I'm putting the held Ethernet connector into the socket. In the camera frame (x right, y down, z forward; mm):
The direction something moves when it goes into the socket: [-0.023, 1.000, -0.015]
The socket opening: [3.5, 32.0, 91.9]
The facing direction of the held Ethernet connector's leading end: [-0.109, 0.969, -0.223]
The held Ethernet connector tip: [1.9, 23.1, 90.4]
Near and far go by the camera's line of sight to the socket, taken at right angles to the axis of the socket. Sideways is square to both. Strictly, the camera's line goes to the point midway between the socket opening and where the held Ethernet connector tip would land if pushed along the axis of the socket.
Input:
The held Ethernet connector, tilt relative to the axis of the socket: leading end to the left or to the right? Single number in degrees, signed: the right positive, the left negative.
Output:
-5
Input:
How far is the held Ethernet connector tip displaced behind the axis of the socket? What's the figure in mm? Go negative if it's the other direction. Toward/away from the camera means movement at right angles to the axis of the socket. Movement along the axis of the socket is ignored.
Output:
-1.6
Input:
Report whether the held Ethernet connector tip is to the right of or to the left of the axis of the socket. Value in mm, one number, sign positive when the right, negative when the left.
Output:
-1.7
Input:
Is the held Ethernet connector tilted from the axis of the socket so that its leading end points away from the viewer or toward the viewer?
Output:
Toward
